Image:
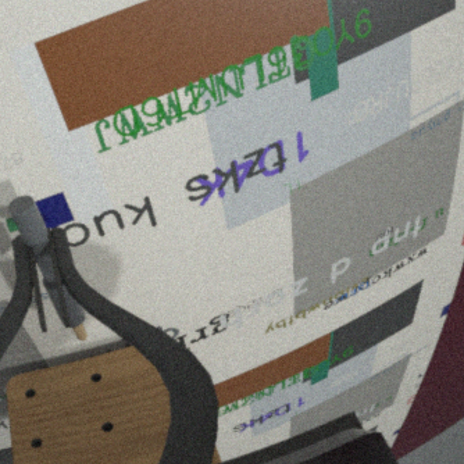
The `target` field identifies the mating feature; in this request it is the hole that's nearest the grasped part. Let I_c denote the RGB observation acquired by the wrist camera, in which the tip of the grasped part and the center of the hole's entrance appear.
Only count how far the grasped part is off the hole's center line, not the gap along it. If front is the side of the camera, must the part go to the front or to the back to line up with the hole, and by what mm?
To the back, 1 mm.

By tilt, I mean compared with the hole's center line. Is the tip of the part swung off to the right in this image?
Yes.

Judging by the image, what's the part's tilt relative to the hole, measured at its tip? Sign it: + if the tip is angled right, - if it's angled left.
4°
